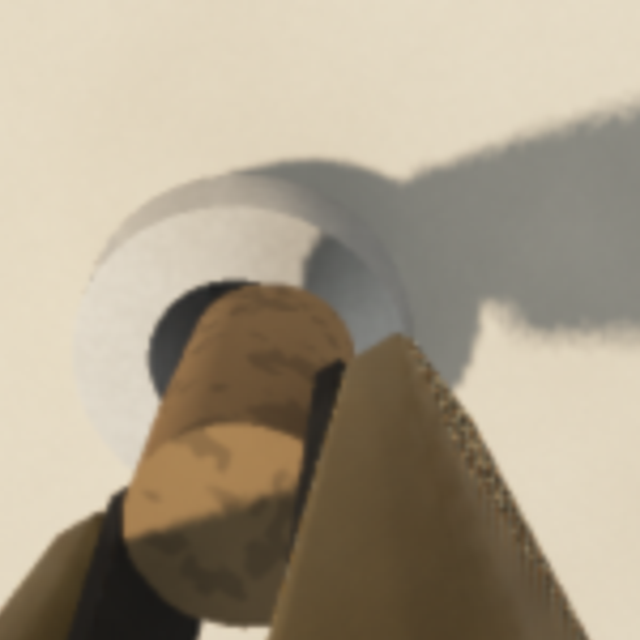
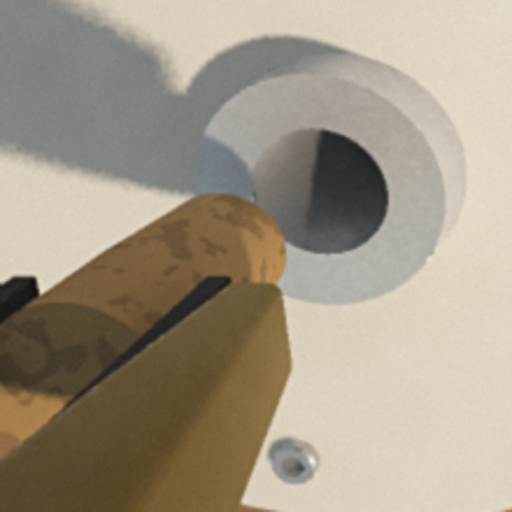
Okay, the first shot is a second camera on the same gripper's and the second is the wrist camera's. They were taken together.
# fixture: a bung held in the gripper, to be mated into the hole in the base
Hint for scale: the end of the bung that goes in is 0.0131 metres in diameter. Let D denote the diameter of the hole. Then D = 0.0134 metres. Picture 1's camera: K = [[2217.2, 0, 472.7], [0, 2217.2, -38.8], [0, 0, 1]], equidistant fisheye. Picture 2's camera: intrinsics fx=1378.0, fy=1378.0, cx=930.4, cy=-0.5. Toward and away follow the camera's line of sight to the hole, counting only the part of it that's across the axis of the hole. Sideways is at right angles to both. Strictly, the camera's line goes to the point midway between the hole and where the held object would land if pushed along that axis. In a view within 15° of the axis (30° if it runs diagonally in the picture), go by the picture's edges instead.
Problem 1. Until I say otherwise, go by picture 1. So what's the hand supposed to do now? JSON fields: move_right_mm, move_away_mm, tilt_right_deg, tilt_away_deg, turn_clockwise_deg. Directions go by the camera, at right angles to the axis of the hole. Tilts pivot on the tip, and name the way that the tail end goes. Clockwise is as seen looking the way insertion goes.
{"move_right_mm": -2.3, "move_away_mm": 5.2, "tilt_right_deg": 0, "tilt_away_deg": 0, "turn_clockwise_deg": 0}
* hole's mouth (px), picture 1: [239, 364]
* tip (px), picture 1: [273, 358]
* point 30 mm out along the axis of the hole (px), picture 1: [191, 575]
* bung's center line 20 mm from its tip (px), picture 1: [245, 500]
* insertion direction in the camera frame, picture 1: [0.00, -0.26, 0.97]
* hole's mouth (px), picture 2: [320, 192]
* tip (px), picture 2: [225, 248]
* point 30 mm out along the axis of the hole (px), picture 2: [155, 347]
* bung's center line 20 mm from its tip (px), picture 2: [100, 360]
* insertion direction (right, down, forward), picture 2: [0.00, -0.27, 0.96]
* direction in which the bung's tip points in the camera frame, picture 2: [0.00, -0.27, 0.96]
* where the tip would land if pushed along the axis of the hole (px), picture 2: [268, 210]
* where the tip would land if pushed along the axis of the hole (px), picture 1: [283, 307]
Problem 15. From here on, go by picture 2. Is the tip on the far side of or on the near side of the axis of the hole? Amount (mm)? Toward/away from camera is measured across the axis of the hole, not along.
far side, 5.3 mm
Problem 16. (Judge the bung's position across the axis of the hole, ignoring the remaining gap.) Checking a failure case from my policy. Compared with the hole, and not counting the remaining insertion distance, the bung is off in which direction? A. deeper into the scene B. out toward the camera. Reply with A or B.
A
